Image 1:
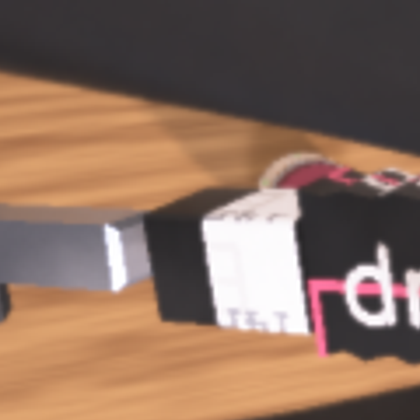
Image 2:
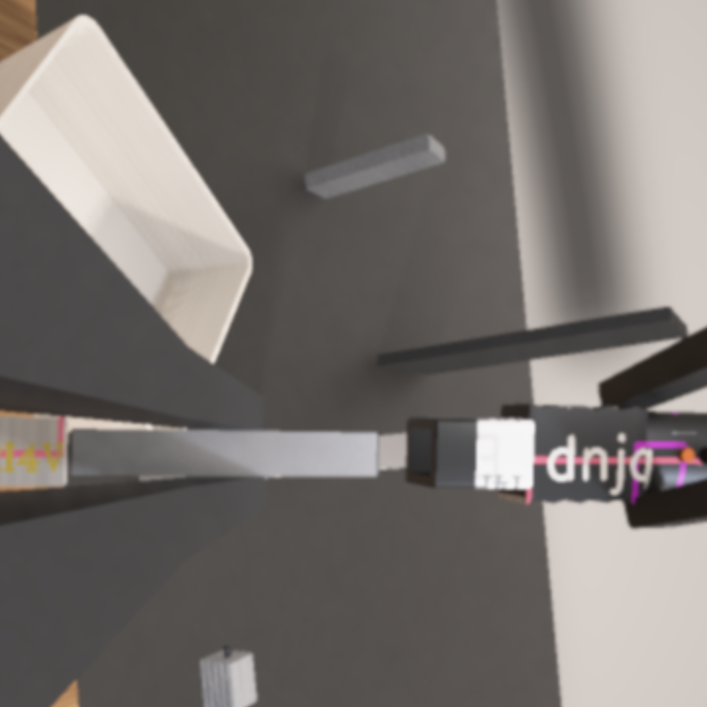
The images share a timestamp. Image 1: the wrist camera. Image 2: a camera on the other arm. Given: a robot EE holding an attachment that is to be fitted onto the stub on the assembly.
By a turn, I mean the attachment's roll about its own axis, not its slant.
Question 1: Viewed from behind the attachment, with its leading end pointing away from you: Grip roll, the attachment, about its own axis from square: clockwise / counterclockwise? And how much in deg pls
Counterclockwise, 18°
